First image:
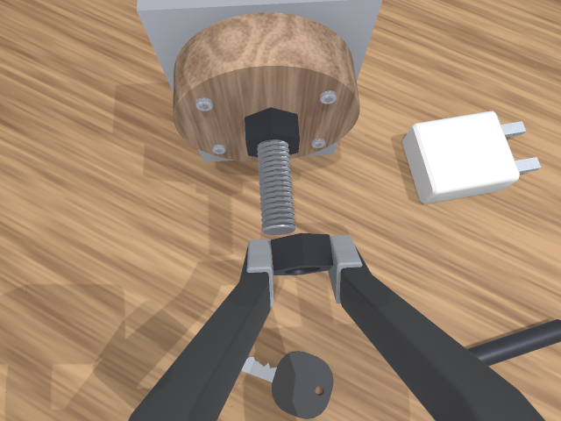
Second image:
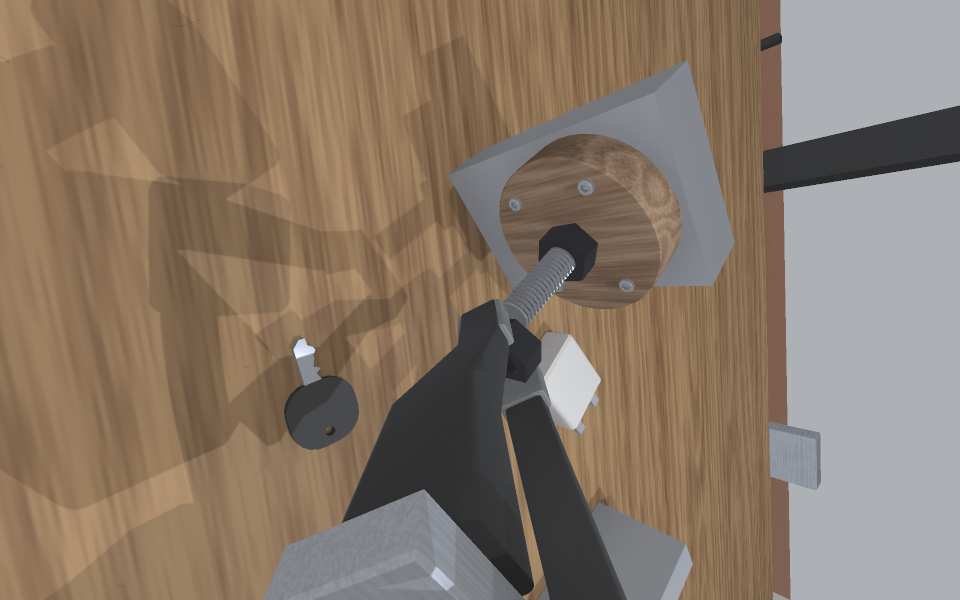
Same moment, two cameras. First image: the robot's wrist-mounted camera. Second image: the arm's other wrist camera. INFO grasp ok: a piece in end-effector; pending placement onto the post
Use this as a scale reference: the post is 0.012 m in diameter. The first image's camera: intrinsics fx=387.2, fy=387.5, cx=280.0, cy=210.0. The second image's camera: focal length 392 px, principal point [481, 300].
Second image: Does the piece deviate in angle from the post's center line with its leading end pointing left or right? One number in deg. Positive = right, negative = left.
-1.2
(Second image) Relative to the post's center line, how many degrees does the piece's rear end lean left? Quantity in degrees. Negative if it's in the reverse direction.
-1.2
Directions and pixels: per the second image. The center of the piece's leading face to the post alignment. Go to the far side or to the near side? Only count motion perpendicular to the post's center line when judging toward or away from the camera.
near side
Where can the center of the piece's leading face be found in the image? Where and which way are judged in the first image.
[299, 240]
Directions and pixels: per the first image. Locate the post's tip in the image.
[278, 231]
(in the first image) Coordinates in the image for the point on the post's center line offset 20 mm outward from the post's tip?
[282, 290]
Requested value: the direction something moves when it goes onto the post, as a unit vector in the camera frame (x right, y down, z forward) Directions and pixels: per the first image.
[-0.07, -0.95, 0.29]
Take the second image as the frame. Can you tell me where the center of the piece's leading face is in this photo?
[517, 338]
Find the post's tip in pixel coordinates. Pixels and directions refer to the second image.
[513, 315]
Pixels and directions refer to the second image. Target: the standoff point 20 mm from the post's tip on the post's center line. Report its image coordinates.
[477, 357]
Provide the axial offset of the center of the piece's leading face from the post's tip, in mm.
4
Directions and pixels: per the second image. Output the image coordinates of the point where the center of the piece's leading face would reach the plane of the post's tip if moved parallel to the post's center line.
[523, 330]
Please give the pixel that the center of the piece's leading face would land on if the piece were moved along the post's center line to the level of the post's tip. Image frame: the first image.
[298, 229]
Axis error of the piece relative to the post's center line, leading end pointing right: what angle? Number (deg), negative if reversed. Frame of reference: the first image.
-1.4
